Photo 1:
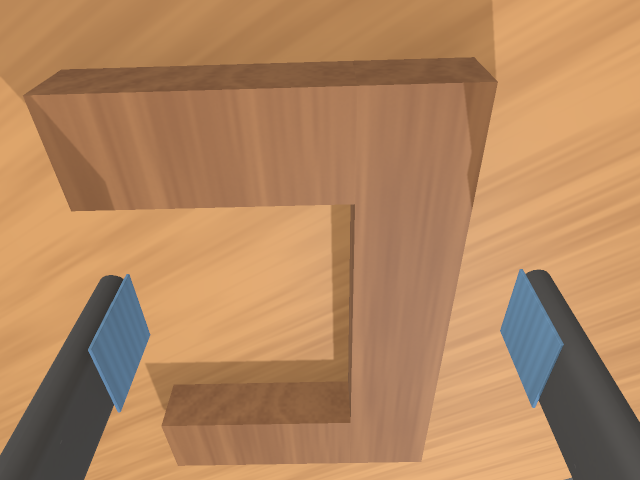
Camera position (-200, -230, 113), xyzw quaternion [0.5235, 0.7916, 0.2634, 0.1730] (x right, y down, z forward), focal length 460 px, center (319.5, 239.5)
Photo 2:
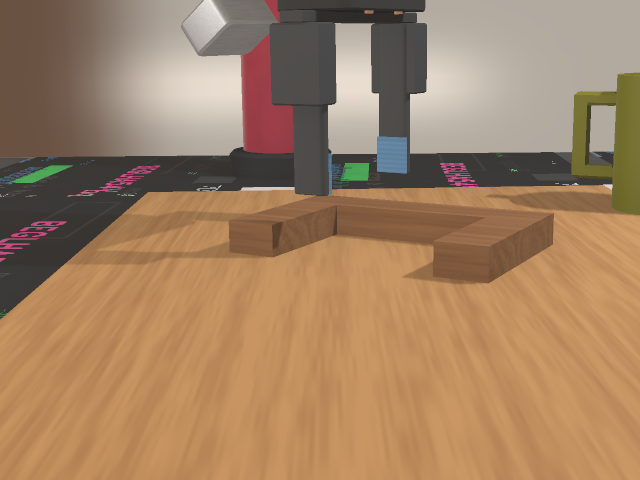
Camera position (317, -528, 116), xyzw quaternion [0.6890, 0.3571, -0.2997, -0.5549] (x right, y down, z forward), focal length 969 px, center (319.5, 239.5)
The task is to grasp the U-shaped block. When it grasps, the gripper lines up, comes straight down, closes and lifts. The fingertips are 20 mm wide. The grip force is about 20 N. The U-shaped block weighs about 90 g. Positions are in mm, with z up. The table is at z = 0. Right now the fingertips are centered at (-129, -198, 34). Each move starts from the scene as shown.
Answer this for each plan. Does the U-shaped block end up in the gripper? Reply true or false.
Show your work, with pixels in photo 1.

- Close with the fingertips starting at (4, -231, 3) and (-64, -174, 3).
Open fingertips: (133, 434) and (313, 376)
Their height above the table: 3 mm
Way in: a finger hits the U-shaped block at (322, 422).
Answer: false

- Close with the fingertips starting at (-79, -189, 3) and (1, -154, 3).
Open fingertips: (292, 342) and (299, 467)
Their height above the table: 3 mm
Way in: clear.
The fingers overlap it by 15 mm from their tips.
Width at the pads: 28 mm
Once gripped, the pads press on it head-on.
Weight: about 90 g
Center of mass: (322, 314), 63 mm horizontally from the middle of where it's gripped
The pads can hold that.
Answer: true
